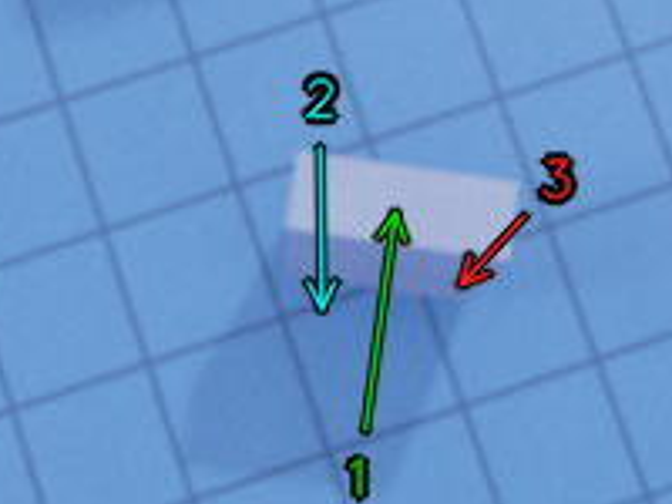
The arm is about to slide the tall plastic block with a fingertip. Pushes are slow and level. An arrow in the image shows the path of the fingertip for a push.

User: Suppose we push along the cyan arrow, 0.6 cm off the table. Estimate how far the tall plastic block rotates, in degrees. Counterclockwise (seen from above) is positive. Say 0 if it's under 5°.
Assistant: 61
